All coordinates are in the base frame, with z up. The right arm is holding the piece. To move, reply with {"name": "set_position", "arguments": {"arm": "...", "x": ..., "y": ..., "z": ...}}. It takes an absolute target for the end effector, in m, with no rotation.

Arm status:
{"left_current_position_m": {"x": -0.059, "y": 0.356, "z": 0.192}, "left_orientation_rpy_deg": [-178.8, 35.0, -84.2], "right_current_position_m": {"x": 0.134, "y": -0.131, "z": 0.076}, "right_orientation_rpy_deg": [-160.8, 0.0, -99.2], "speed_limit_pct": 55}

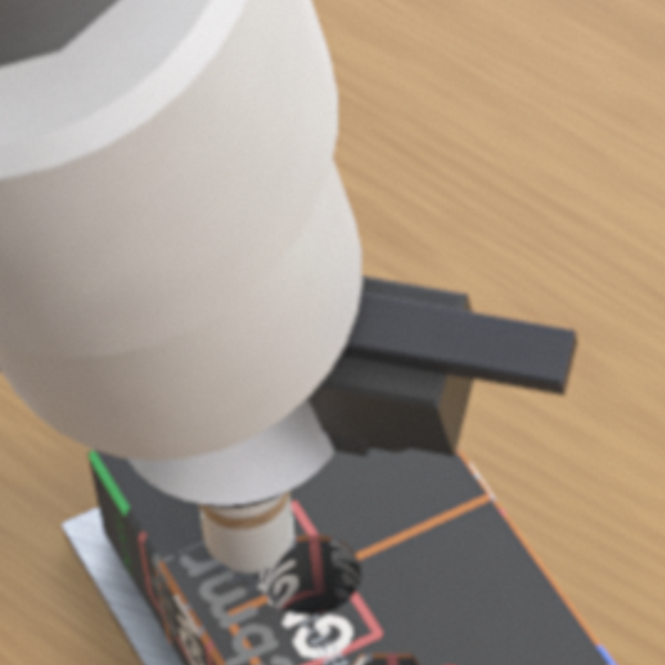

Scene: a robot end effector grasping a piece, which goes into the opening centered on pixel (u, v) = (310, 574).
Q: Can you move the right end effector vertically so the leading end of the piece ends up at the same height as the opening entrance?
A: {"name": "set_position", "arguments": {"arm": "right", "x": 0.134, "y": -0.131, "z": 0.073}}
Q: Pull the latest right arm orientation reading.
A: [-160.8, 0.0, -99.2]
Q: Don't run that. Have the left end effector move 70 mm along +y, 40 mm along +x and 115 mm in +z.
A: {"name": "set_position", "arguments": {"arm": "left", "x": -0.019, "y": 0.426, "z": 0.307}}
